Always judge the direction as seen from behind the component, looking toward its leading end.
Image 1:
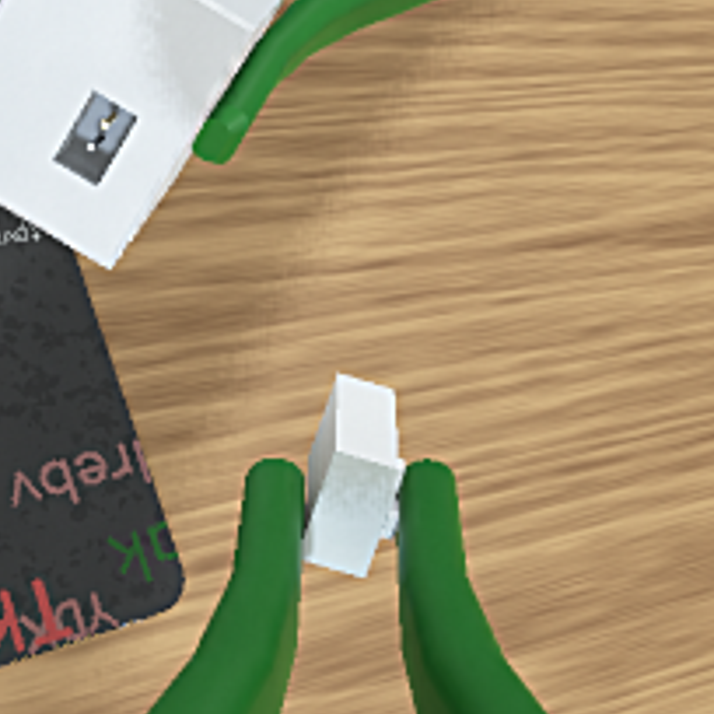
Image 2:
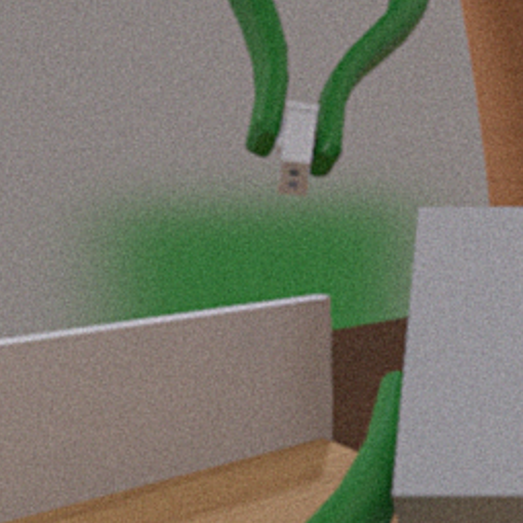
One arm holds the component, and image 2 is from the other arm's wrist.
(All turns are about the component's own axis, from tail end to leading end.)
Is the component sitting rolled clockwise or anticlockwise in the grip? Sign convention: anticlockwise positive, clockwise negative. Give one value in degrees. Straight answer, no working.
-17.7
